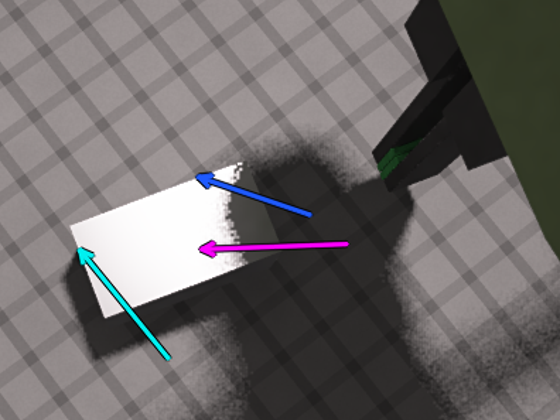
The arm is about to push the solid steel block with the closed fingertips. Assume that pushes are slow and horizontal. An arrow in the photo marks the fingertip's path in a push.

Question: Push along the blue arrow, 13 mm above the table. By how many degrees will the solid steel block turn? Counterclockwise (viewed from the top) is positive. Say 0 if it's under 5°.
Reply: 27
